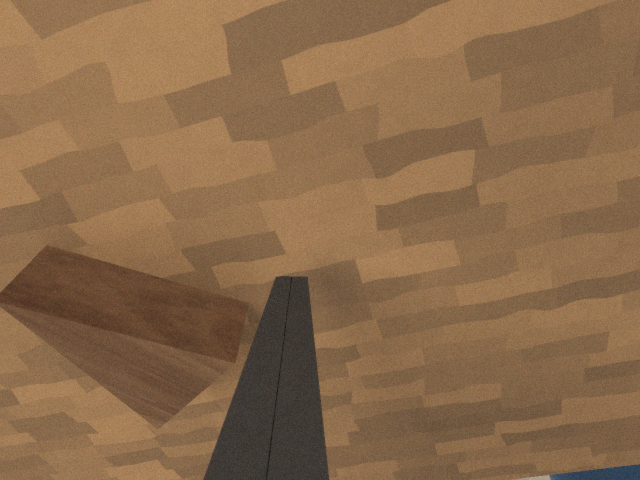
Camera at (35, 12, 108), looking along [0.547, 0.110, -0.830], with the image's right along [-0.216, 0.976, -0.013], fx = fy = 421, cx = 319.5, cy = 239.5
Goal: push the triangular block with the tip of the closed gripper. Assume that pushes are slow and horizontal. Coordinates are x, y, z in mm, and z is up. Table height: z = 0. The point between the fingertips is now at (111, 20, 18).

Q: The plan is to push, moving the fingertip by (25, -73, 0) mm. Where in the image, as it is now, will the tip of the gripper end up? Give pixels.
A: (28, 306)

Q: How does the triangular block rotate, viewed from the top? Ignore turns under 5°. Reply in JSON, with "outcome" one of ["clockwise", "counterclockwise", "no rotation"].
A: {"outcome": "counterclockwise"}

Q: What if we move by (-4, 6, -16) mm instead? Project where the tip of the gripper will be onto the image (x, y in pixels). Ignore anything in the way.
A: (317, 246)

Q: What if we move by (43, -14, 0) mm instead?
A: (226, 374)
